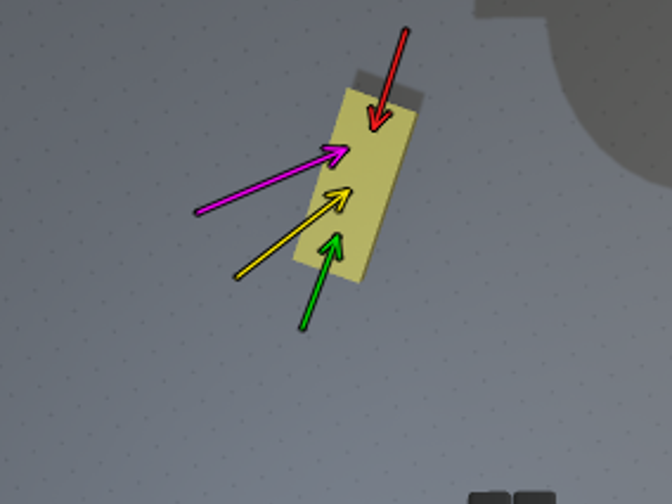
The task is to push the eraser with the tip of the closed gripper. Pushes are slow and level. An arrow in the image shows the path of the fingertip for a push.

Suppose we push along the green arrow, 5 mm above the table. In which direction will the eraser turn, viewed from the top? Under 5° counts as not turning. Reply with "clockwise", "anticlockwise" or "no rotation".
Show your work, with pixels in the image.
The push goes from (302, 328) to (337, 236).
In the image, it goes mostly up.
The center of mass is at (356, 186).
The push's line passes through the center of mass.
Pushing up, through the center of mass, slides it with almost no turn.
Answer: no rotation
